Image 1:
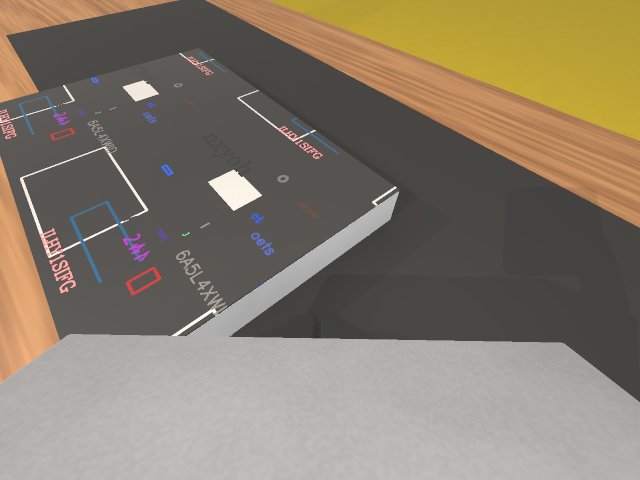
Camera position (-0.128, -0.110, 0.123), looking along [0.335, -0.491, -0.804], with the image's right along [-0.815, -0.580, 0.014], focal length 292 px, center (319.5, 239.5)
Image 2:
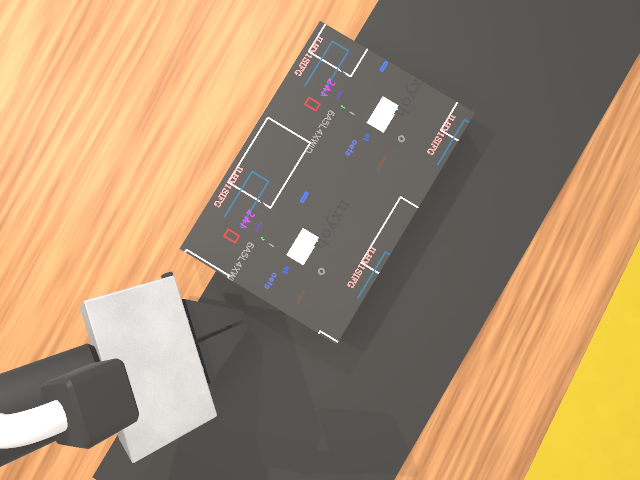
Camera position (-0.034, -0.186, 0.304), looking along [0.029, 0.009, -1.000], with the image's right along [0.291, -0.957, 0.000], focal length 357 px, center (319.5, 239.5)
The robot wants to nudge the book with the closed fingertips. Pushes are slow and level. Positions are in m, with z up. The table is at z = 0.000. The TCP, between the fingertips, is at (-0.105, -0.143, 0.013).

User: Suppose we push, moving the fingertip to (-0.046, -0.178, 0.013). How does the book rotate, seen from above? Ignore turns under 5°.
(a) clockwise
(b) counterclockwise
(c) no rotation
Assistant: b
